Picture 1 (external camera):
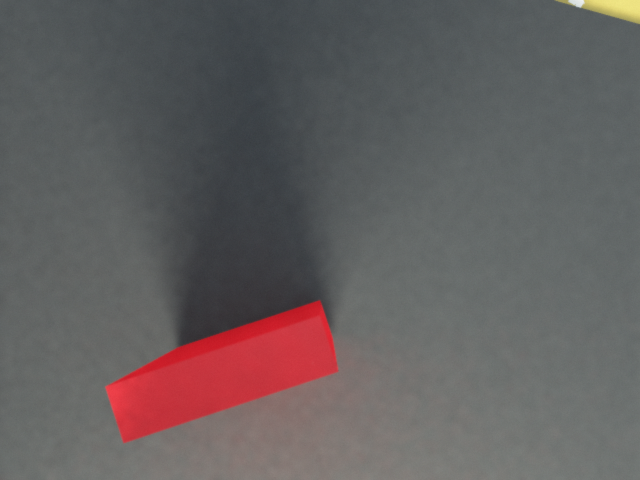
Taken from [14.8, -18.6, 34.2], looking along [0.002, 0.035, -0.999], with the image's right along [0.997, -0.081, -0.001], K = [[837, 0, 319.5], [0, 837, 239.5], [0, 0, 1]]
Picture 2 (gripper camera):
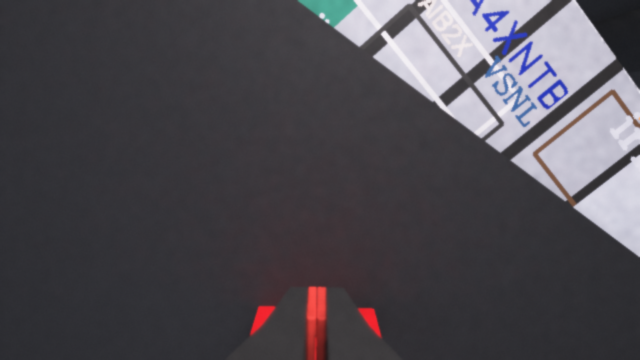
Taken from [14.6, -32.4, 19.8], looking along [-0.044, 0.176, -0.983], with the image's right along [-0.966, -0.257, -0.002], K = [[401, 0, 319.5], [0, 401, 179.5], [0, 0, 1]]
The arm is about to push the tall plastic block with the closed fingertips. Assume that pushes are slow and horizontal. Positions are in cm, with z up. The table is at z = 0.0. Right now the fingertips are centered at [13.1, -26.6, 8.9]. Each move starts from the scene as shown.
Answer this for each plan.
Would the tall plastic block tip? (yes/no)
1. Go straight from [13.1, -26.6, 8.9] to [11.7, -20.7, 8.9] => yes
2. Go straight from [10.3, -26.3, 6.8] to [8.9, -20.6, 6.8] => yes
